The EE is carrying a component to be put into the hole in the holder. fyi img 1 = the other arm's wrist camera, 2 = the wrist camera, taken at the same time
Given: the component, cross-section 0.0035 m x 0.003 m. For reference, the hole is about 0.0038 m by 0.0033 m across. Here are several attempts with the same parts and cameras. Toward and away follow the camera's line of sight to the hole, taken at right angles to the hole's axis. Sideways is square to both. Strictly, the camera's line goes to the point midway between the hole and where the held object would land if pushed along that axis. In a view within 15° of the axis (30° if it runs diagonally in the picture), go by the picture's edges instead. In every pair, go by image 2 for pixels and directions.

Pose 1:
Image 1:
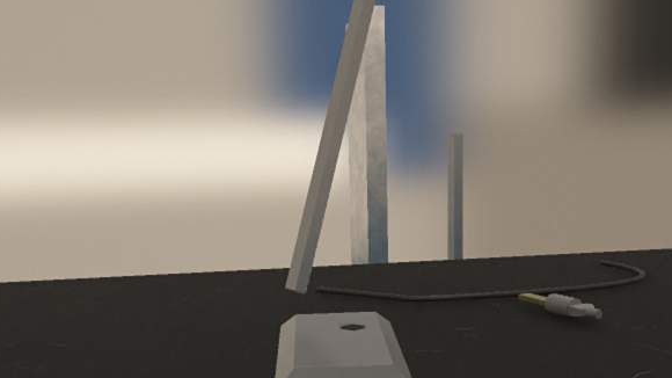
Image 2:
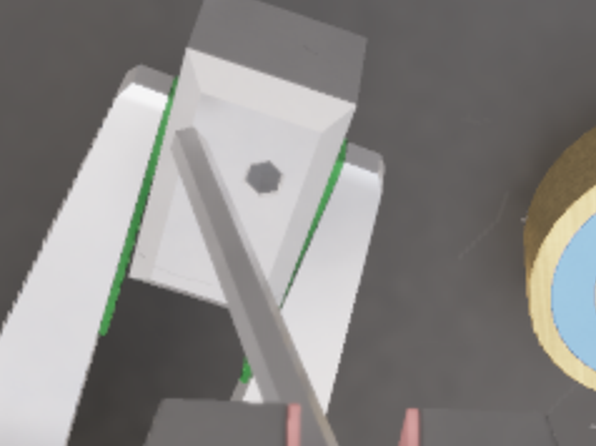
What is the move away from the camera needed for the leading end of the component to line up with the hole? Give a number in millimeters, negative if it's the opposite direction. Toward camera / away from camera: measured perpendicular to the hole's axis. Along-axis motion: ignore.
4

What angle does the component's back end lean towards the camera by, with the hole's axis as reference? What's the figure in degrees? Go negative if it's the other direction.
13

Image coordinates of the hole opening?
[263, 179]

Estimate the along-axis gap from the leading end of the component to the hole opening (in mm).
4 mm

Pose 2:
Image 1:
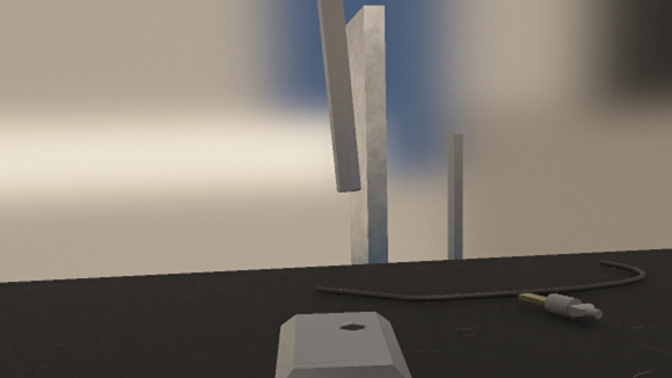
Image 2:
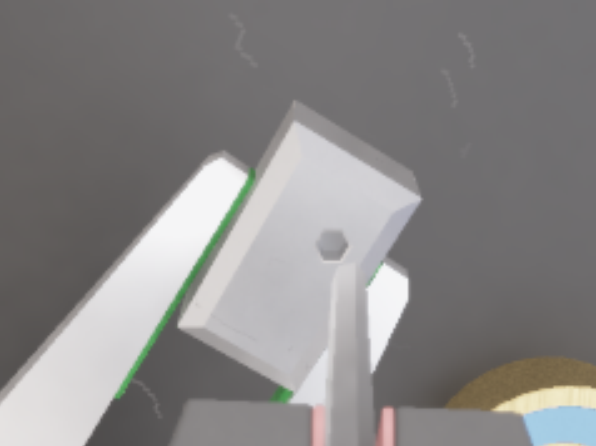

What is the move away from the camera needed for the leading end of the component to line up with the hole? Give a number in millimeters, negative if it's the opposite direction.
2

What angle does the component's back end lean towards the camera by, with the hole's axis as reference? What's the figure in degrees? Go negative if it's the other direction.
5

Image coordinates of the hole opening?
[332, 246]

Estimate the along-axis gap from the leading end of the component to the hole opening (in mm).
19 mm

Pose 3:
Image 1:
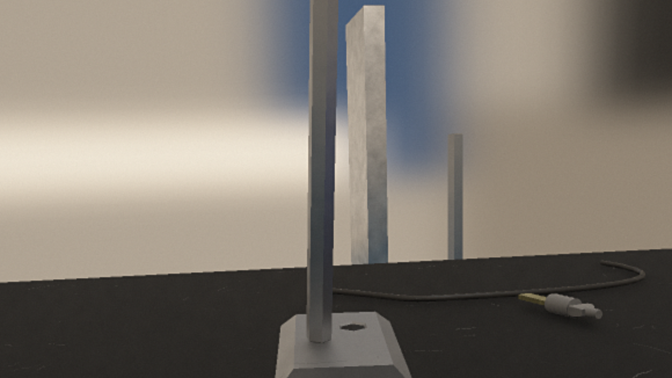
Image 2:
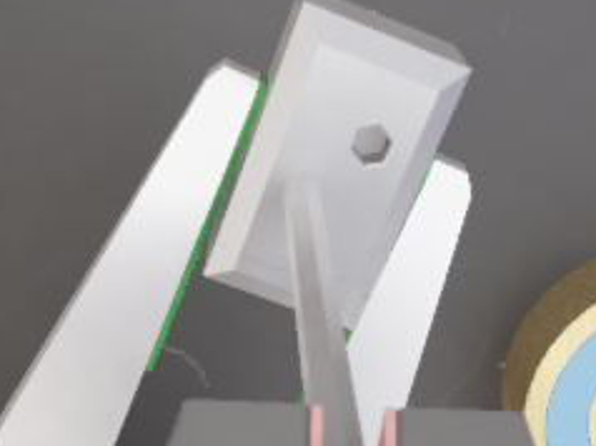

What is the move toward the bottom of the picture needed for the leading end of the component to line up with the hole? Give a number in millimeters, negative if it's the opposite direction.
-4

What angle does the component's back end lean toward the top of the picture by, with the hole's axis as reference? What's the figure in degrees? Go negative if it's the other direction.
-3

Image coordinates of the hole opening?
[372, 146]

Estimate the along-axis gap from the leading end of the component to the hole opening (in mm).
0 mm

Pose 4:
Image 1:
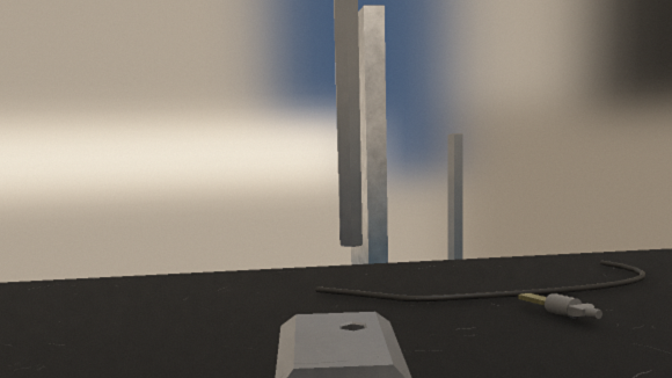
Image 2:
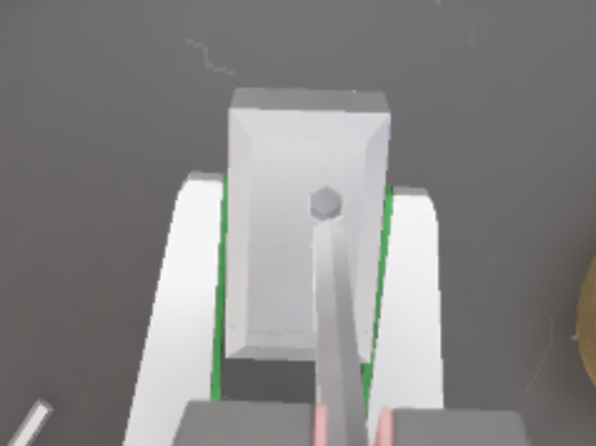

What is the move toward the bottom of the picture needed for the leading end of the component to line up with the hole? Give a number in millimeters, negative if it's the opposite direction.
0

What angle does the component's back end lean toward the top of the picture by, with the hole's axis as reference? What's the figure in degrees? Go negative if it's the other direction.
0

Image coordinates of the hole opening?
[325, 206]

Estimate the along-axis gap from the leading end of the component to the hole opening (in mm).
12 mm

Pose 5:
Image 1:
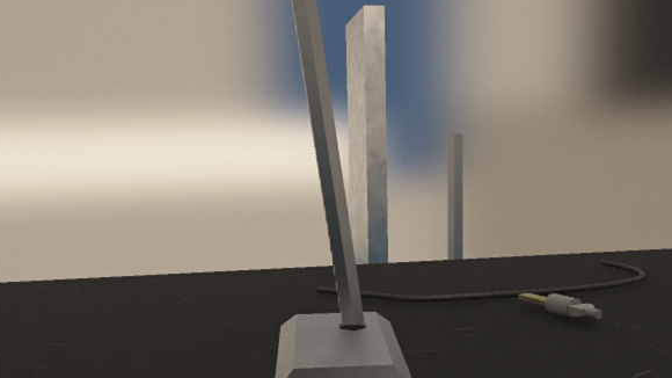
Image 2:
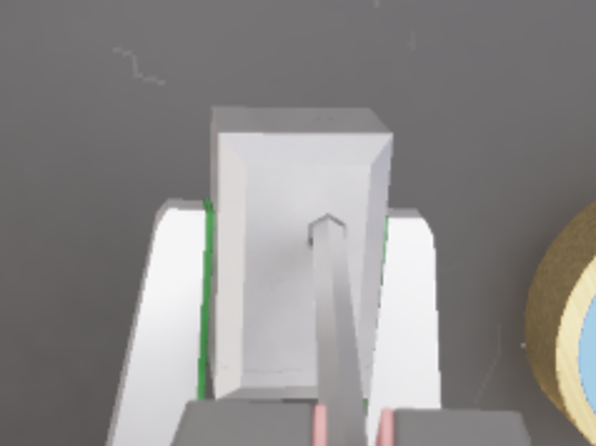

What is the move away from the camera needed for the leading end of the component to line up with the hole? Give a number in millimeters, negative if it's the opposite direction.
0

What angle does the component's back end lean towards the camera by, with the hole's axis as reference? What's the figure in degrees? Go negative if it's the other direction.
4

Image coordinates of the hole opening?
[326, 235]

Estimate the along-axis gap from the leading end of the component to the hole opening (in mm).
0 mm

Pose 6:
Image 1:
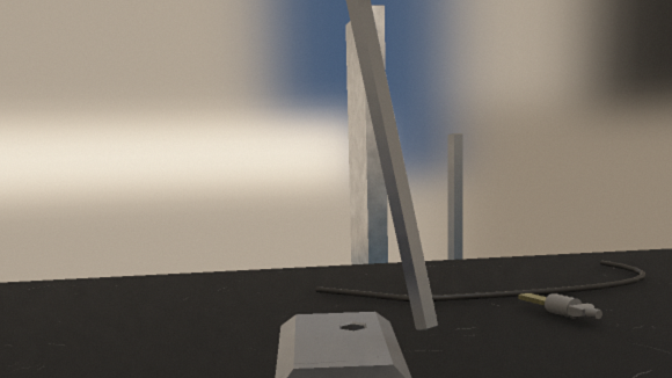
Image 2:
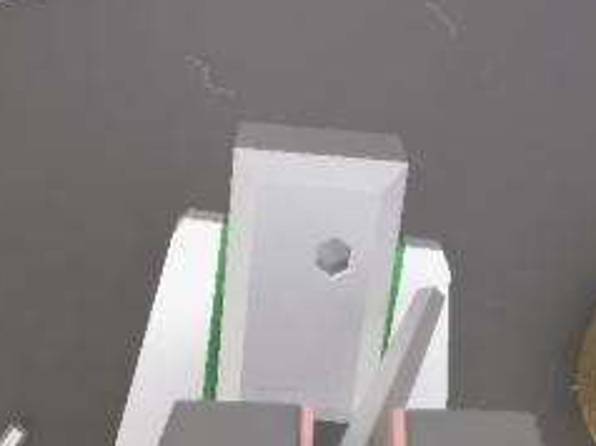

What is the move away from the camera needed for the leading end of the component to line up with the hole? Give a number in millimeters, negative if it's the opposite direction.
-6

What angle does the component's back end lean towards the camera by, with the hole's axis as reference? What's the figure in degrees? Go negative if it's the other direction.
9

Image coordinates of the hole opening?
[333, 258]

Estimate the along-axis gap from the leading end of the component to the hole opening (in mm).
0 mm
